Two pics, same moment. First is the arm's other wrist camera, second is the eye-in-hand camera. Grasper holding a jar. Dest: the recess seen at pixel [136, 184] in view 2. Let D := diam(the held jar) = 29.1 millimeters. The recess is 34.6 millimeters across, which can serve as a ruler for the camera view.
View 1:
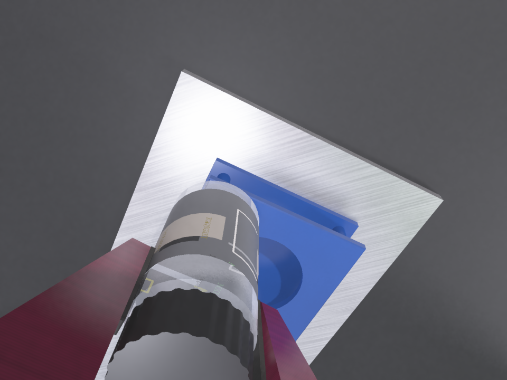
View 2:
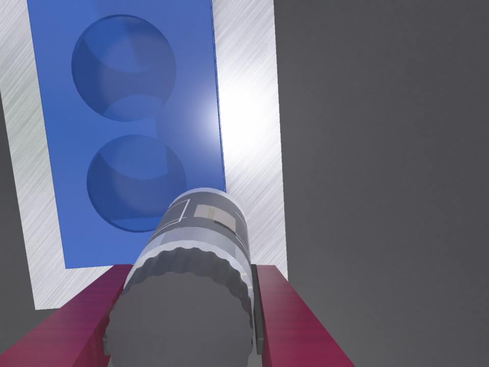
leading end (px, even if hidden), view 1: (215, 218)
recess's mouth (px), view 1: (254, 276)
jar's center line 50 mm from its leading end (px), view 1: (192, 324)
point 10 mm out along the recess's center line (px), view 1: (253, 295)
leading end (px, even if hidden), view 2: (205, 226)
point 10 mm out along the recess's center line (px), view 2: (129, 189)
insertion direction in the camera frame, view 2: [-0.03, -0.16, 0.99]
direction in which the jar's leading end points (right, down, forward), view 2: [-0.02, -0.21, 0.98]
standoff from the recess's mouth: 0.9 mm
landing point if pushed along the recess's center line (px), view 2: (205, 225)
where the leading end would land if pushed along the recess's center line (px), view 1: (216, 216)
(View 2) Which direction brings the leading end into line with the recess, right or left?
left
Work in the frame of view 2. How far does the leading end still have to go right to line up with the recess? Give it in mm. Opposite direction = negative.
-23.7
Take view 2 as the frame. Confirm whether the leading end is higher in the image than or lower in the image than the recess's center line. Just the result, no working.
lower
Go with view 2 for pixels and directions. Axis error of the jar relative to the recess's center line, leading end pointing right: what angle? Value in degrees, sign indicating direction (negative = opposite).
0
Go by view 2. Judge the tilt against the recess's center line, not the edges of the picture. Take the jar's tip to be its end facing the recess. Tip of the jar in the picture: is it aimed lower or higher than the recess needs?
higher
